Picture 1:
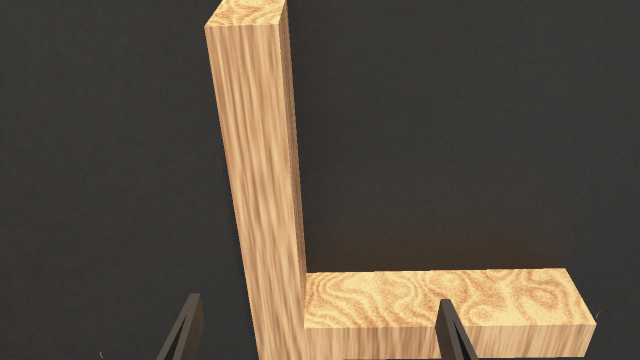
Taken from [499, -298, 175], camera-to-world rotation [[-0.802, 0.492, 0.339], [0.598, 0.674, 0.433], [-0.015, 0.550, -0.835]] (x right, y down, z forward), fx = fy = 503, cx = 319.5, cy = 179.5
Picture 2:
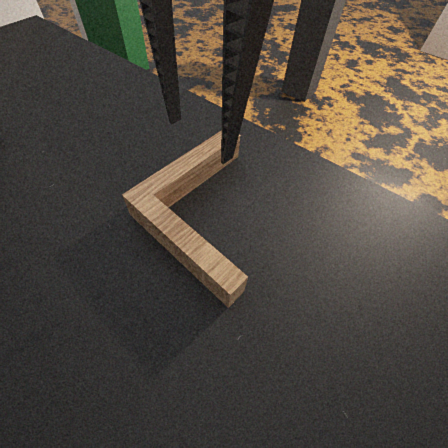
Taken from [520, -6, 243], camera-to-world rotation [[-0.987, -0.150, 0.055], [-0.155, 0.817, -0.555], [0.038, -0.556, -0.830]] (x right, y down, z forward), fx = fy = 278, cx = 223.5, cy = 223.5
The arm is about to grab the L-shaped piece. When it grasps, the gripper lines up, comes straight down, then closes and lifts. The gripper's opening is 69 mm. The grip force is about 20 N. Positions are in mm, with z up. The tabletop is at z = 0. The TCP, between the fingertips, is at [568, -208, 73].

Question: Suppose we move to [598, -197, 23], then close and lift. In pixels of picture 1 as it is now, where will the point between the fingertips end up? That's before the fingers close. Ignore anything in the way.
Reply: [277, 260]

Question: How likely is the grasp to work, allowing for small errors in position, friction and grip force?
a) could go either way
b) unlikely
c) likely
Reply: c

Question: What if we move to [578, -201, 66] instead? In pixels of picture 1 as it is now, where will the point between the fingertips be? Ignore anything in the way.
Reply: [308, 319]

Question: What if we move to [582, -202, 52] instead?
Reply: [296, 290]
